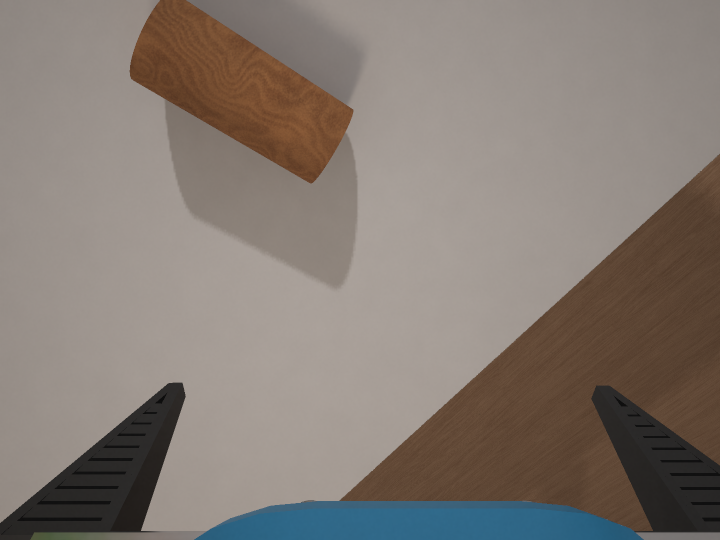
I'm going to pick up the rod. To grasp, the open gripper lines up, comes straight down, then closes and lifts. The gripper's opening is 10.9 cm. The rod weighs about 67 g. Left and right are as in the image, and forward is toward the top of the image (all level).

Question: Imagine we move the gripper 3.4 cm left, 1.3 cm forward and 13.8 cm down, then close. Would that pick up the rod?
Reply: No

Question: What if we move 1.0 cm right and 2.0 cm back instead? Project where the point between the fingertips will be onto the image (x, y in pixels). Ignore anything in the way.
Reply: (423, 439)

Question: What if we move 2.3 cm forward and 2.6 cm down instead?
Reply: (387, 266)

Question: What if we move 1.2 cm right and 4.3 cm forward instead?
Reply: (452, 248)
